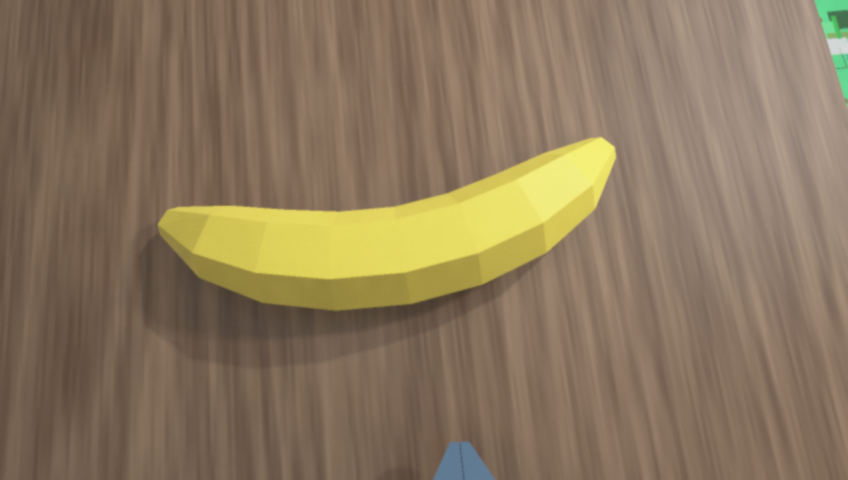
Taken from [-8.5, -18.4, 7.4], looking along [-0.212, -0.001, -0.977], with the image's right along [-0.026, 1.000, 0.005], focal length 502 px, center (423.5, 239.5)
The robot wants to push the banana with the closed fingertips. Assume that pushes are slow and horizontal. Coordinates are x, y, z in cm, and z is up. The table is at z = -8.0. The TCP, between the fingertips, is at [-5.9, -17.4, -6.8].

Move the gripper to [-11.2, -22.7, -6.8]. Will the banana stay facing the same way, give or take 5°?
No.
